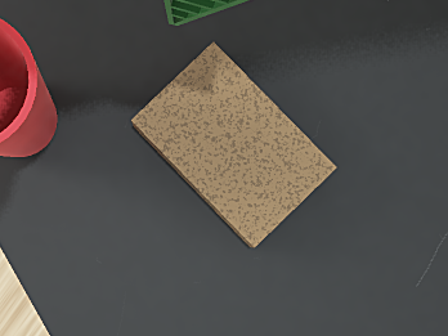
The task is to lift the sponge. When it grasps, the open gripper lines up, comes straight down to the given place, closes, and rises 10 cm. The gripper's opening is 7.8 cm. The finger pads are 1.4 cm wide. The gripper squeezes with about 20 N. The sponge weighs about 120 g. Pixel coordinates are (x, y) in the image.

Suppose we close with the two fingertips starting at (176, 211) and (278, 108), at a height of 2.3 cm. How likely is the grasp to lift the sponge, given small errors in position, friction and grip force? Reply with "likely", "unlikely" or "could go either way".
could go either way
